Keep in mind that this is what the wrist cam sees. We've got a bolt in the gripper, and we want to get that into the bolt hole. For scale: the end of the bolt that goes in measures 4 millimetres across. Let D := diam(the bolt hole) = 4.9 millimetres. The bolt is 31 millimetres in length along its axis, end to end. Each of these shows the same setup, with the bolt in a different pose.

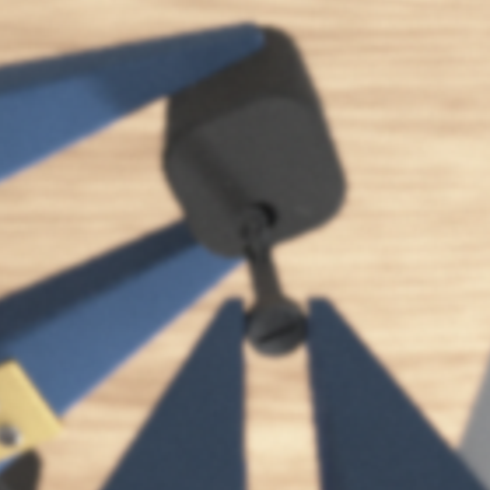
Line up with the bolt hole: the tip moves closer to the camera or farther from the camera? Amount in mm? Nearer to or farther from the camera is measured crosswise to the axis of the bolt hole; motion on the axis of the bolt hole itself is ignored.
Closer, 0.1 mm
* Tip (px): (250, 219)
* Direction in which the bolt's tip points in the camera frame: [-0.06, -0.49, 0.87]

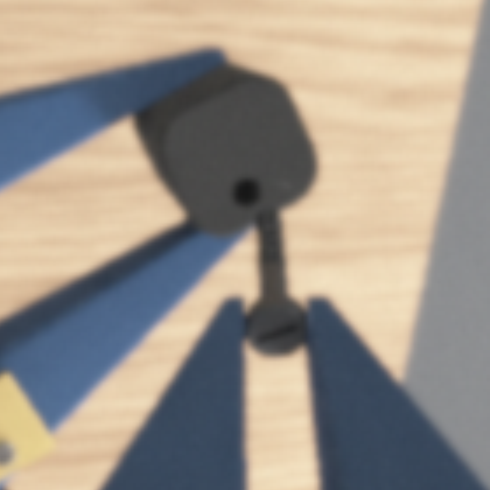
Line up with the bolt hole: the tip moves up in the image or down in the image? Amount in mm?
Up, 0.1 mm
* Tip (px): (269, 219)
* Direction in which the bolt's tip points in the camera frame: [0.03, -0.49, 0.87]

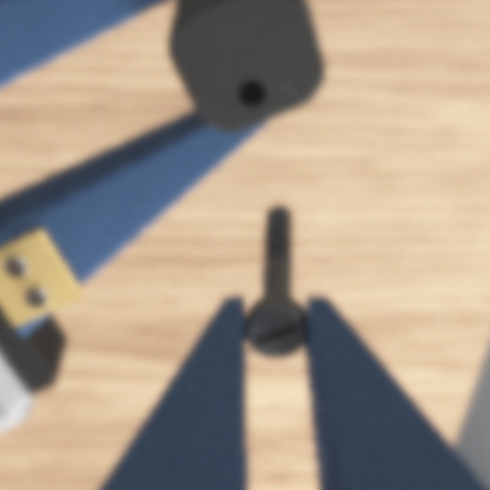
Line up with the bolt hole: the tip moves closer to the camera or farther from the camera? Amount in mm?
Closer, 6.8 mm
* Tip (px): (279, 216)
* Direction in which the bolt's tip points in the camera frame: [0.07, -0.50, 0.86]

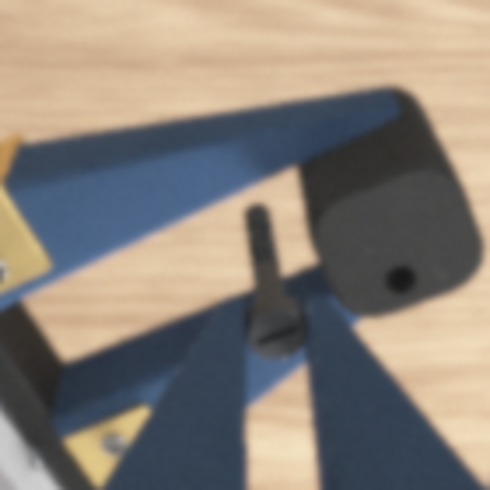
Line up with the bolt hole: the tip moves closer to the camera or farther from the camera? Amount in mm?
Farther, 17.1 mm
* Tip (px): (257, 213)
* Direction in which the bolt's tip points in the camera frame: [-0.03, -0.52, 0.85]

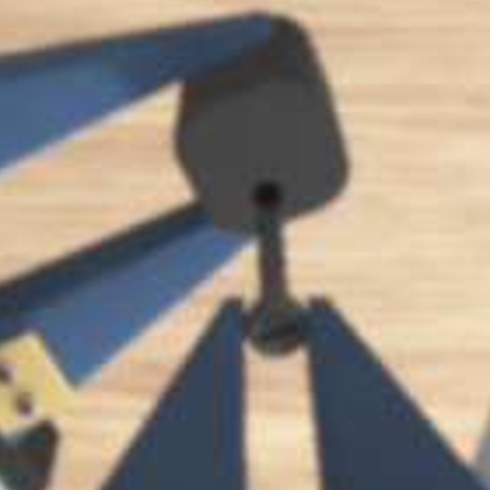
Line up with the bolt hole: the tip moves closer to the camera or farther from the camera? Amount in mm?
0.0 mm
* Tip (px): (269, 219)
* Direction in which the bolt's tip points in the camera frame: [0.03, -0.49, 0.87]

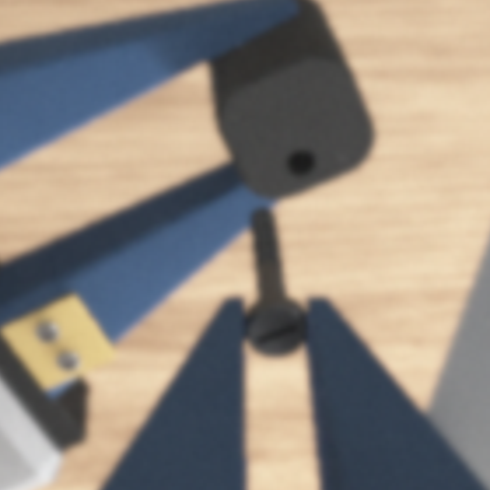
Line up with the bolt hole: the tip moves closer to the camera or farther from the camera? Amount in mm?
Farther, 5.0 mm
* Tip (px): (262, 218)
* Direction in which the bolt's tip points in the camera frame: [-0.01, -0.49, 0.87]
